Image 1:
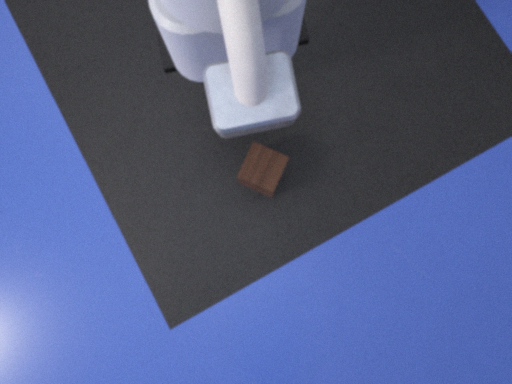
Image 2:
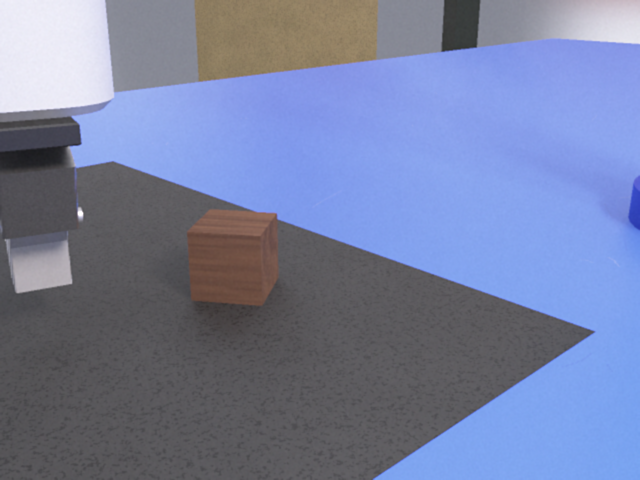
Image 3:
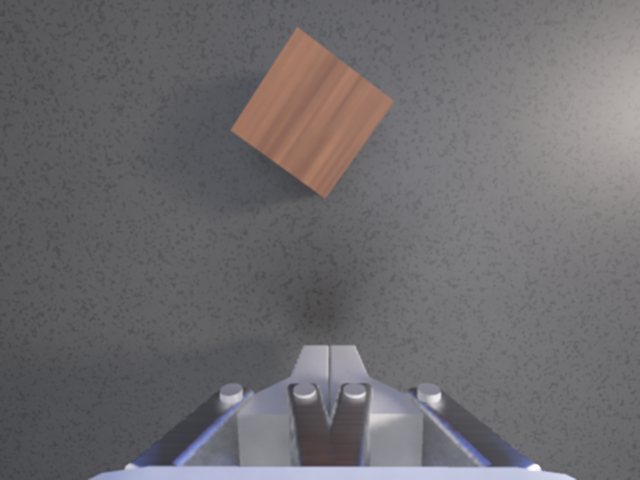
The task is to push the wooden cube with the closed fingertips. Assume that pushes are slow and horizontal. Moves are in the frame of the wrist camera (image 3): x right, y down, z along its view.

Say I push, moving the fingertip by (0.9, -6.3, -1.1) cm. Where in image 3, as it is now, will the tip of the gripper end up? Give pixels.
(367, 138)

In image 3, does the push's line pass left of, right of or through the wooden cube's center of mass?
Right of it

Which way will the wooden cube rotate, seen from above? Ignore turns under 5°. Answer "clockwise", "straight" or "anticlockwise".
anticlockwise

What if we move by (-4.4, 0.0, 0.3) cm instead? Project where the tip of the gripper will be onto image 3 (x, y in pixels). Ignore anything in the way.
(176, 369)

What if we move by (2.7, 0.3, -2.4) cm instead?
(457, 426)

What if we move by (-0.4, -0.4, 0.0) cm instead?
(316, 358)

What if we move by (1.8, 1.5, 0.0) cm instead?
(392, 426)

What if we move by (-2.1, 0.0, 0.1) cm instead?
(255, 372)

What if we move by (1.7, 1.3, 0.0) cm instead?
(388, 420)
